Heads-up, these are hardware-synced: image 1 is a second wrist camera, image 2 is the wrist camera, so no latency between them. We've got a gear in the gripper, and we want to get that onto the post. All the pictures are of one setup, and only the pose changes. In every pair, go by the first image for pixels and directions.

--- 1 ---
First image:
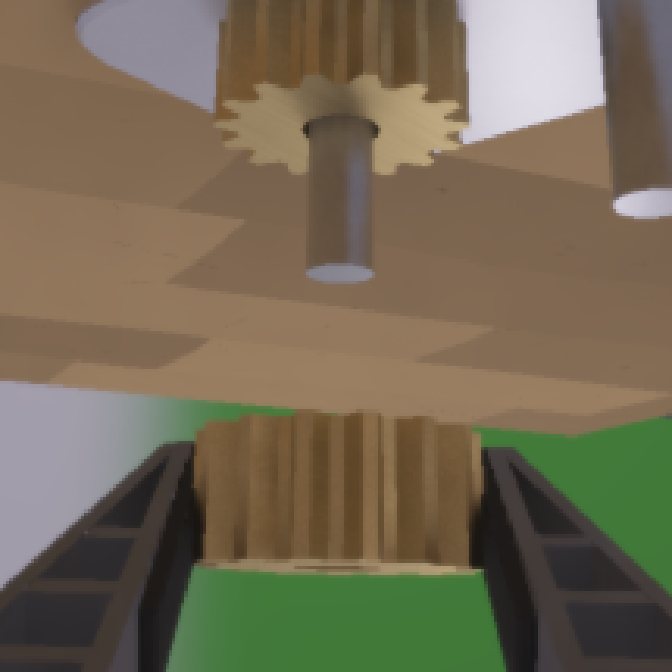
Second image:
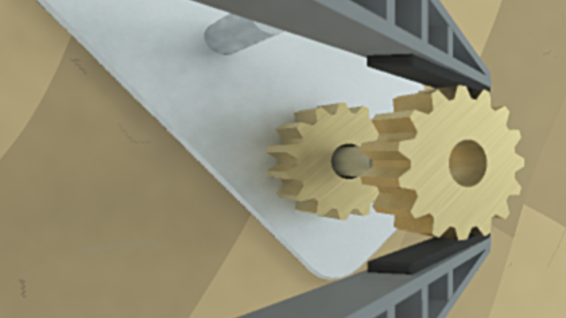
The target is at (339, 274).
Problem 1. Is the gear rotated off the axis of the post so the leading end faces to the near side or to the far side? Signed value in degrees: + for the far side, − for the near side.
0.0
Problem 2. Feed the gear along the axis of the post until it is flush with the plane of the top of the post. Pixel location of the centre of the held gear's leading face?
(339, 274)
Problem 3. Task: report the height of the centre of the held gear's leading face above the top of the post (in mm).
19.3 mm

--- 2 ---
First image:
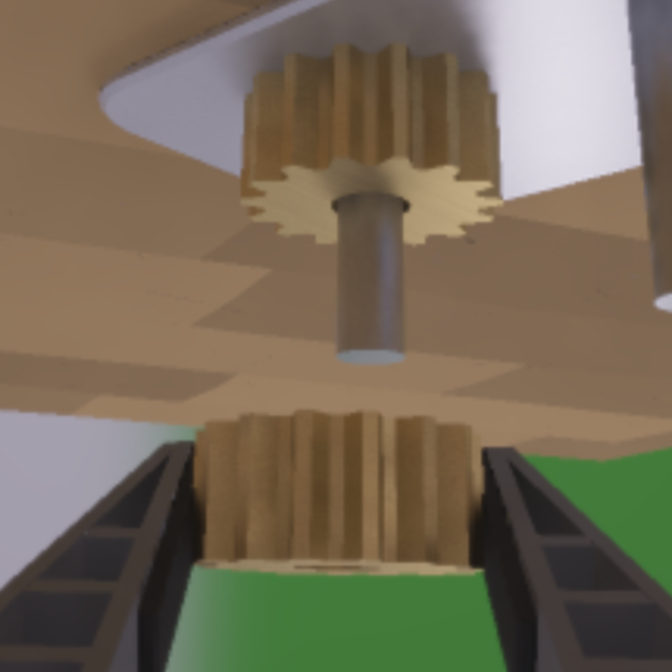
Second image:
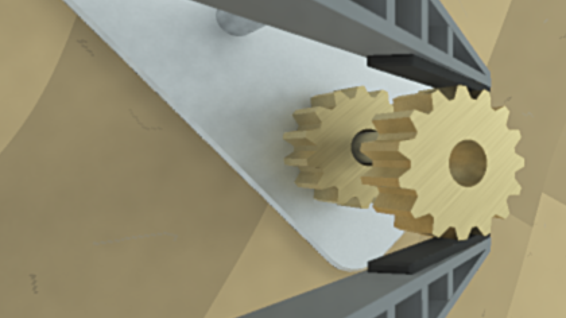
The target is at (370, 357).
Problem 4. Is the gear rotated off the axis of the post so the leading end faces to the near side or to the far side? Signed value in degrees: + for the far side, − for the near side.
0.0
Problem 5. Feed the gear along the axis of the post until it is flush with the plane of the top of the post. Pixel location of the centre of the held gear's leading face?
(338, 355)
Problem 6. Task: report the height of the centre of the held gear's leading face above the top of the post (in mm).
9.3 mm

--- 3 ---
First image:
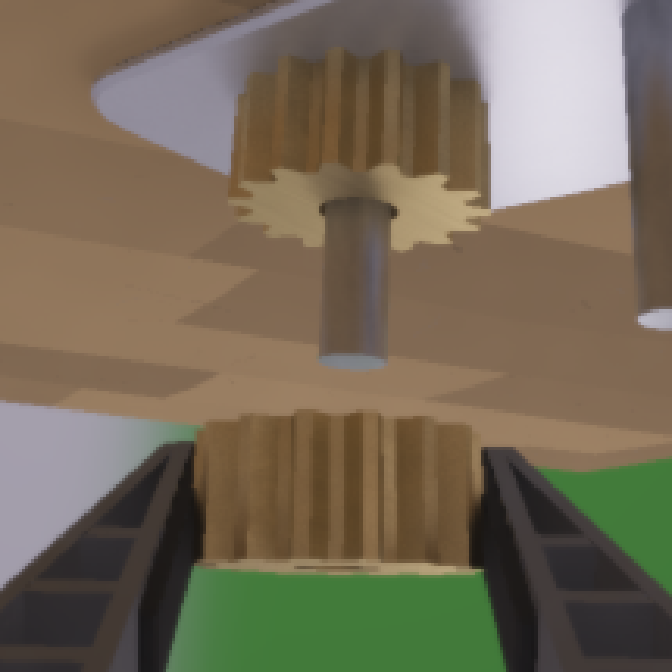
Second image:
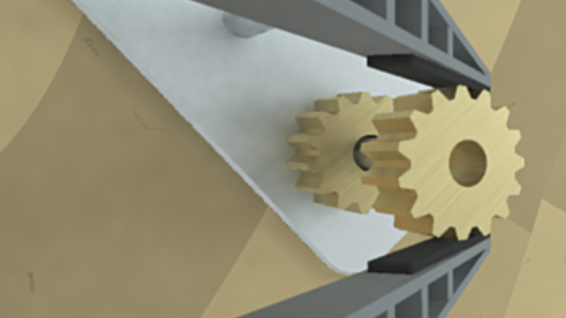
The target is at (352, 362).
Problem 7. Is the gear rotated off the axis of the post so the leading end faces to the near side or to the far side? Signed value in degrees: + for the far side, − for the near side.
-0.1
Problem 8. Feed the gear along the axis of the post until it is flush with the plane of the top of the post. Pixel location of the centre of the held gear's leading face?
(341, 360)
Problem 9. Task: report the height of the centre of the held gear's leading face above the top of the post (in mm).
8.7 mm

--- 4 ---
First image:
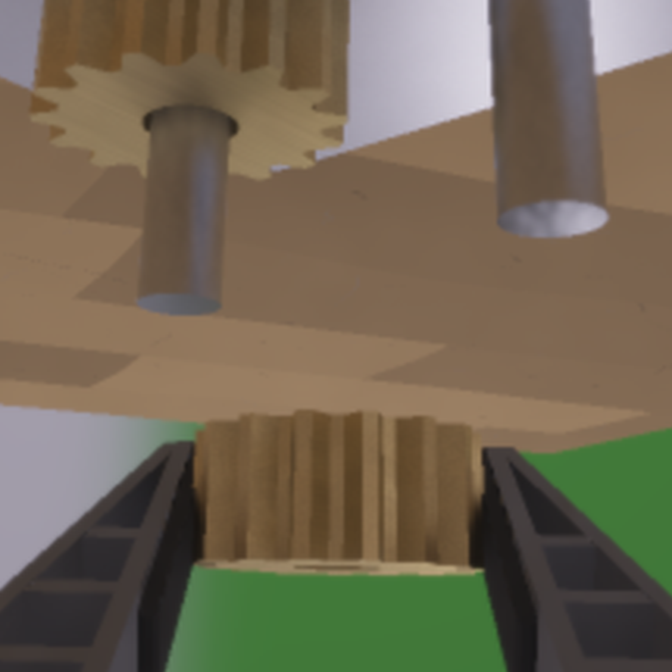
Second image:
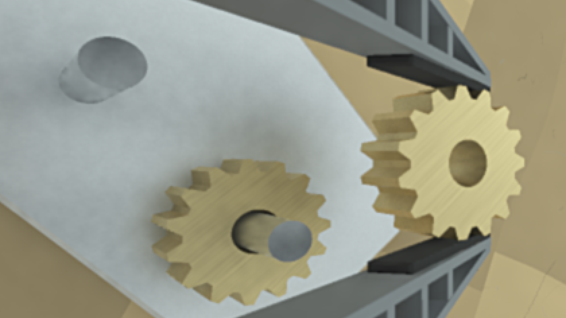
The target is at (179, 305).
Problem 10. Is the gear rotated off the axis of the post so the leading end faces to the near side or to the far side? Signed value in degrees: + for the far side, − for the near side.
0.0
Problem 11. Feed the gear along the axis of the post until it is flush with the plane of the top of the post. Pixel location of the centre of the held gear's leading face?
(338, 365)
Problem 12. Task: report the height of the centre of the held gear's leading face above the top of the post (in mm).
8.1 mm
